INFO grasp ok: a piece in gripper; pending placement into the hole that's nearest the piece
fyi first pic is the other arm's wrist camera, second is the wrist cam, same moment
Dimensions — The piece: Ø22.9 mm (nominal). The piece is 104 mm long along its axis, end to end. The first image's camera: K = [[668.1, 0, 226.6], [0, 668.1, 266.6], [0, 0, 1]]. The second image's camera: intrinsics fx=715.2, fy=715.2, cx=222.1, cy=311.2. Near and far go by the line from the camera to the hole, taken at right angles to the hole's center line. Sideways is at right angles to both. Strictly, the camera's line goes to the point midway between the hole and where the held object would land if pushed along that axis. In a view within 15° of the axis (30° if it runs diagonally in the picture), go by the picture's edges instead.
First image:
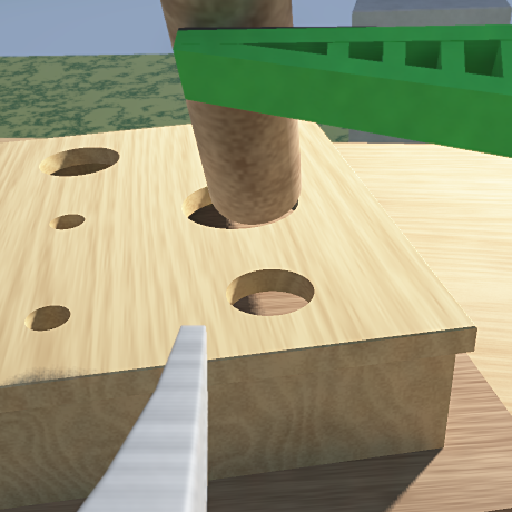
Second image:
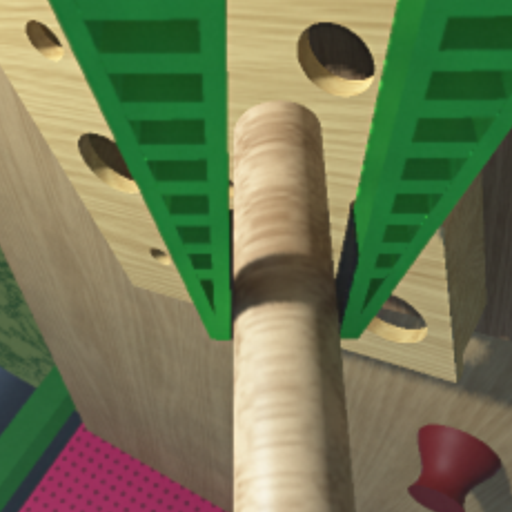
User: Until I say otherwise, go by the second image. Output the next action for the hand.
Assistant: Tilt the piece's tail end 26.7° to the left and 13.6° further from the camera, pivoting on its tip. Shift the piece 1.0 mm to the right and 3.6 mm nearer to the camera. Then push it straight in.
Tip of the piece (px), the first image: [255, 186]
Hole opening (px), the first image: [269, 291]
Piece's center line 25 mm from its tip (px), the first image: [244, 115]
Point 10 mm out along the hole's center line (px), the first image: [268, 258]
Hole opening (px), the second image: [334, 60]
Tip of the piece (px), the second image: [277, 134]
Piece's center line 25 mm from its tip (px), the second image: [280, 209]
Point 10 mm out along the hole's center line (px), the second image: [318, 83]
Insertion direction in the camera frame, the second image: [0.50, -0.75, 0.42]
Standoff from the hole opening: 29.0 mm
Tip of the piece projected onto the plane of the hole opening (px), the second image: [326, 66]
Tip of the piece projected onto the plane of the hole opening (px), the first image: [260, 286]

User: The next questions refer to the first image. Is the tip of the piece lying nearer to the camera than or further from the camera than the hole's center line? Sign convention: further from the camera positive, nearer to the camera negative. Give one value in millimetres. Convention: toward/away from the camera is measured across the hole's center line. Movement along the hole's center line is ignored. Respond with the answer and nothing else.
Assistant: 2.7

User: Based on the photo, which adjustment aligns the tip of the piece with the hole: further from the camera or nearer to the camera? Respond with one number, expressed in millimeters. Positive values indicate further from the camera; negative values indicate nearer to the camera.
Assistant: -2.7
